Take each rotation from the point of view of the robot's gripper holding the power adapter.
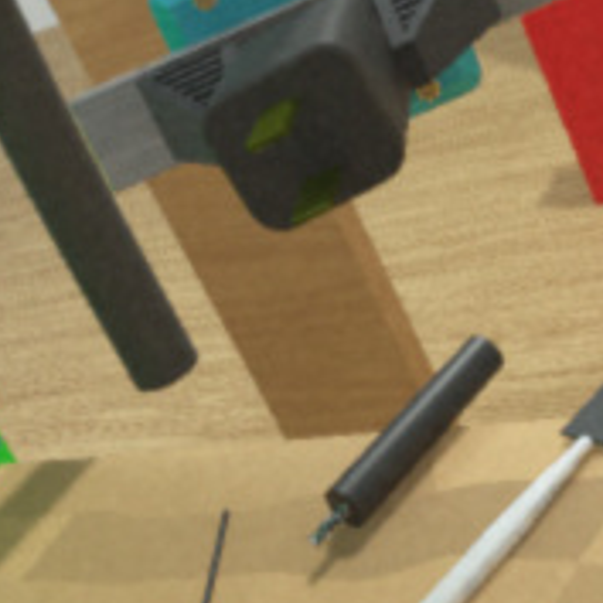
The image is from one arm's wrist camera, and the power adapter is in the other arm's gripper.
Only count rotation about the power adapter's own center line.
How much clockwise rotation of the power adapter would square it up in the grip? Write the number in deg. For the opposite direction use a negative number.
-6
